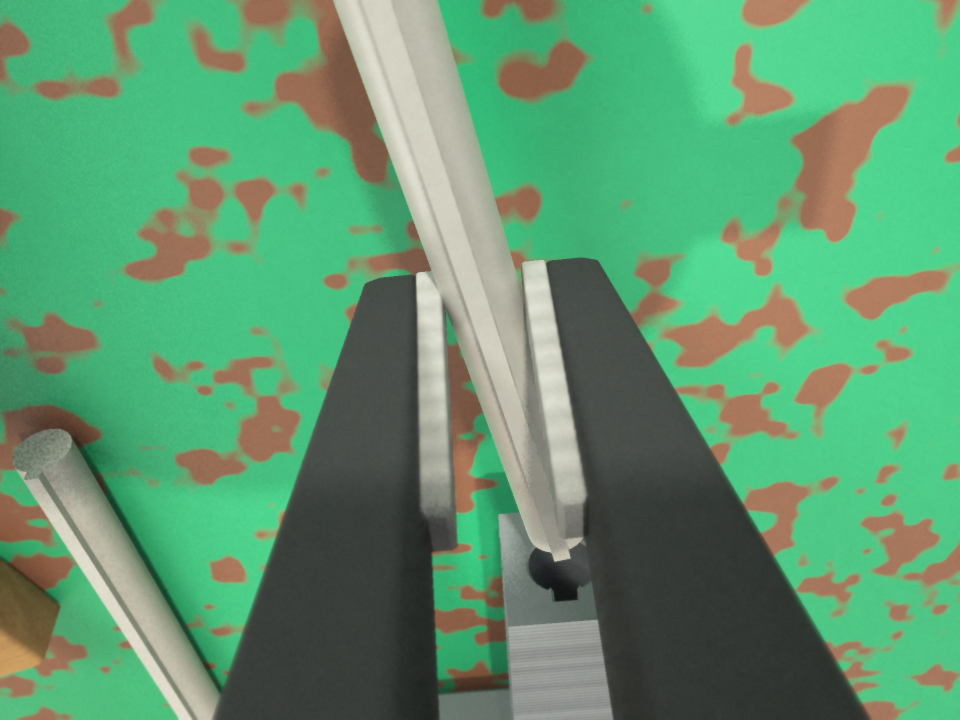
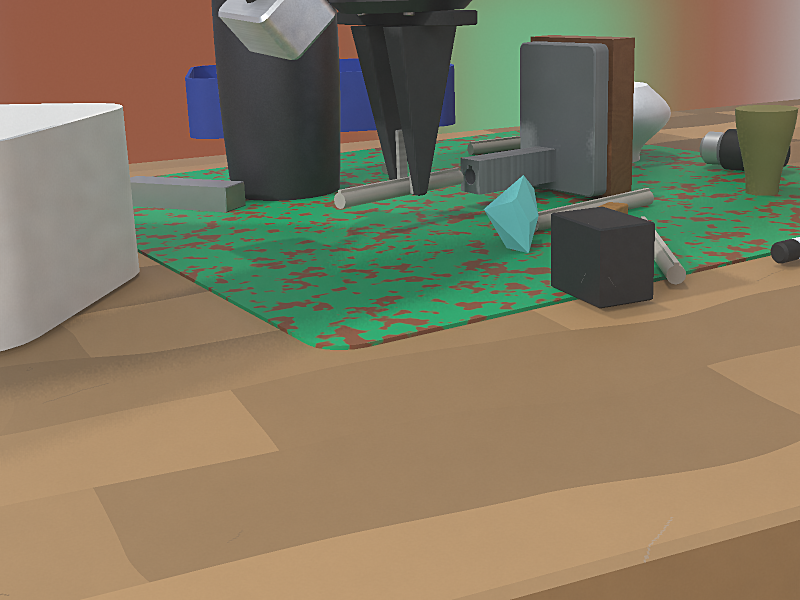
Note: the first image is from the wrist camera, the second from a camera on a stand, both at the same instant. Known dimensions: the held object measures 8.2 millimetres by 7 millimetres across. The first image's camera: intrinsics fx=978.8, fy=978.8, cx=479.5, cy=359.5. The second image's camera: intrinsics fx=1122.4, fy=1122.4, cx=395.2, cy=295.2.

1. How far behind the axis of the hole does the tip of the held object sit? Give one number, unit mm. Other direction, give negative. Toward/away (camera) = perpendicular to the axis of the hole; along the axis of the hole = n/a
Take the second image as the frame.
-0.6
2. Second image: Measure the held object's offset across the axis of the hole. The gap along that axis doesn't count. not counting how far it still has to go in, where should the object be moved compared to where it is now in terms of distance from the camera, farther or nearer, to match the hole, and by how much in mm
farther, 0.6 mm
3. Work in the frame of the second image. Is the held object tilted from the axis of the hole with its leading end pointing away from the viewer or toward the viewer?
away
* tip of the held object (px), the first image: (557, 526)
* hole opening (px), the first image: (561, 562)
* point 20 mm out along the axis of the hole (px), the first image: (561, 448)
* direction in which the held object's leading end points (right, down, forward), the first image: [0.24, 0.70, 0.67]
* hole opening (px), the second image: (469, 176)
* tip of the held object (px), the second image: (458, 177)
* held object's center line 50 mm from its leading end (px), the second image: (385, 191)
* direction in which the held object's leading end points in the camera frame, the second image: [0.69, -0.20, 0.69]
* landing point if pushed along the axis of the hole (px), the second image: (470, 175)
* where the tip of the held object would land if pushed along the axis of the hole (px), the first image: (557, 567)
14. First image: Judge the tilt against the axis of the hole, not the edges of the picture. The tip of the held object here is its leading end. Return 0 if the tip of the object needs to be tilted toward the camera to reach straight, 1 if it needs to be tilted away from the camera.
0
